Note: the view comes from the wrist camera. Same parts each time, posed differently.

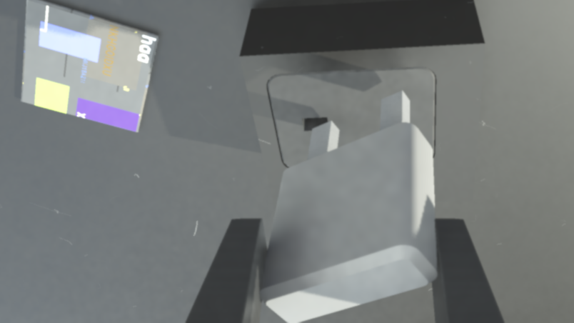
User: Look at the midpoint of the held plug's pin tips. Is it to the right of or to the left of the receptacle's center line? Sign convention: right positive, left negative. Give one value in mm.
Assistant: +1
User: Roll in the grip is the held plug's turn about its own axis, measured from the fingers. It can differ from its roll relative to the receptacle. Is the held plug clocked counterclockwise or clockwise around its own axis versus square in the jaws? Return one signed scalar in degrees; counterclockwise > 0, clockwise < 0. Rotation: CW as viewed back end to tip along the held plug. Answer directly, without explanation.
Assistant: +31
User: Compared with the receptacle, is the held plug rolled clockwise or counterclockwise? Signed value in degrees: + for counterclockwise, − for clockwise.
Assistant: +28
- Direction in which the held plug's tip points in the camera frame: [0.06, -0.66, 0.75]

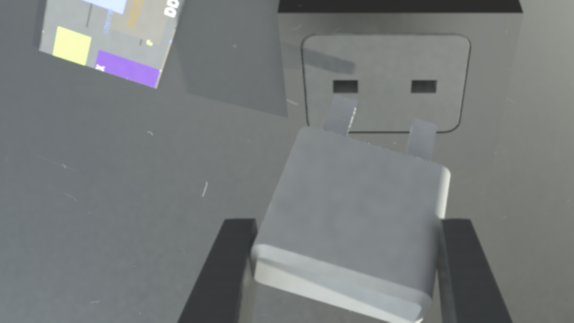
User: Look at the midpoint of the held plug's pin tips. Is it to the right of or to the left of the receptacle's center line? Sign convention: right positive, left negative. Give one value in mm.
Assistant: 0
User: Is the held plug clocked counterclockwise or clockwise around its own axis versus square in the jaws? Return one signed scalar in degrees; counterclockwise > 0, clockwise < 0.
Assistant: -12
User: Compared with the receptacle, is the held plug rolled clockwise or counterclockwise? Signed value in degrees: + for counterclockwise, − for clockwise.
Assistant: -12
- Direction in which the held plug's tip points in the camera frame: [0.21, -0.67, 0.72]

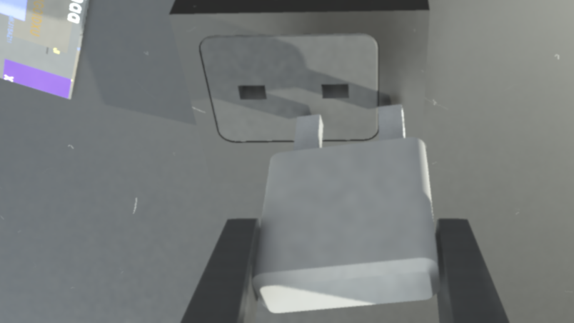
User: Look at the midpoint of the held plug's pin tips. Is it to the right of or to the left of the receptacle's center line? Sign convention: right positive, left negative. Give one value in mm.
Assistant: +15
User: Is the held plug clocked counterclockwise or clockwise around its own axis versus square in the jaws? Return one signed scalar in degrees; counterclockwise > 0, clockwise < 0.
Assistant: +9
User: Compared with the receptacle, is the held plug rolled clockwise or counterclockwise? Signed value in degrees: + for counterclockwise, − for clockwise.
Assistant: +8
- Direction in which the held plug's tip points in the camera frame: [0.00, -0.66, 0.75]

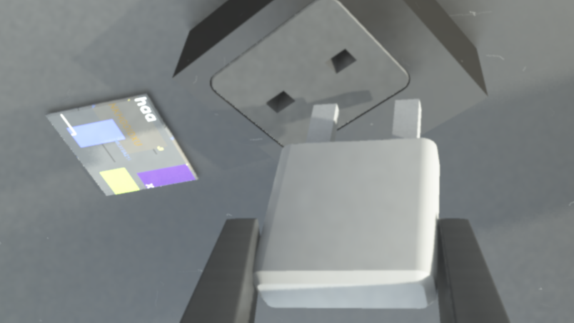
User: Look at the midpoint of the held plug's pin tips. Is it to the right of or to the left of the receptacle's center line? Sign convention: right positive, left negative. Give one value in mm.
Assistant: +16
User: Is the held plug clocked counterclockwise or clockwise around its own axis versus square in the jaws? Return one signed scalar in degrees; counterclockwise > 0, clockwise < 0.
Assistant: +10
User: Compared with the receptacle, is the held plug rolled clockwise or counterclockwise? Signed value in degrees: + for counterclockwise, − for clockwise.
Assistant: -29
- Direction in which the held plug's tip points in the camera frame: [0.10, -0.72, 0.69]

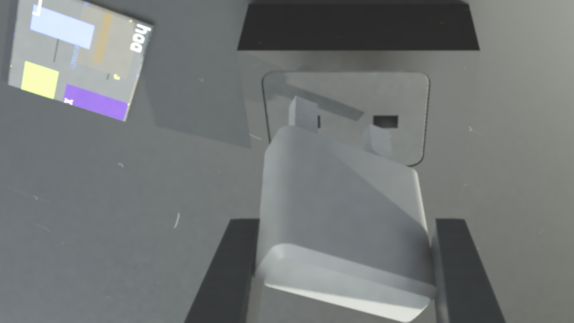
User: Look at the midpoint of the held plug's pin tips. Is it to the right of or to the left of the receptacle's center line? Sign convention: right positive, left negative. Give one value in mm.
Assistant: -2
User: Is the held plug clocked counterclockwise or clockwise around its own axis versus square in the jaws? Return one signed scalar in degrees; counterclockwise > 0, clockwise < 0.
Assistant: -29
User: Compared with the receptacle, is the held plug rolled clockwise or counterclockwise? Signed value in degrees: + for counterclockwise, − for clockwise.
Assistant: -29
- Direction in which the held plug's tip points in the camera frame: [-0.06, -0.64, 0.77]

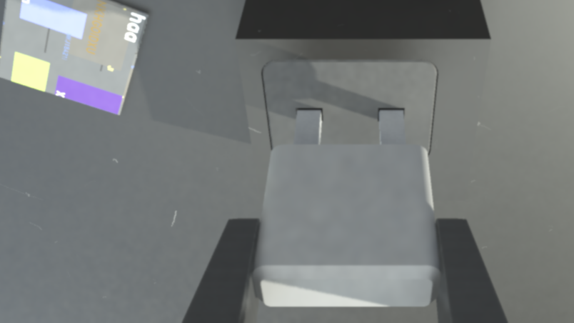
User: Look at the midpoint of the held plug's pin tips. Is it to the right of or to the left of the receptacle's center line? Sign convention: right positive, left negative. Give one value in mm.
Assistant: 0
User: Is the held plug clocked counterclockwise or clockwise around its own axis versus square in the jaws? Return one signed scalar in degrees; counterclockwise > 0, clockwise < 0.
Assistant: 0
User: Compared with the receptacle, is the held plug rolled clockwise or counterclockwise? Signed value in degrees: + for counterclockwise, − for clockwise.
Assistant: 0
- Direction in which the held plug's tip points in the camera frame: [0.00, -0.66, 0.75]
